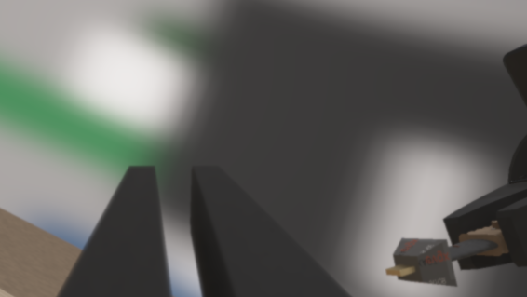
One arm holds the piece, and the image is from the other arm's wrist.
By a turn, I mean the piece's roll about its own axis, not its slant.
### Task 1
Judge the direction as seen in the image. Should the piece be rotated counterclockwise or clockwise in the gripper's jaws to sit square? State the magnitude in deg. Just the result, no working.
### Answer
7.4 degrees counterclockwise

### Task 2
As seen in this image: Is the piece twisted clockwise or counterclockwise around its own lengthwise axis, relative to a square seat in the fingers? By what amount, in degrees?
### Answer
7.4 degrees clockwise
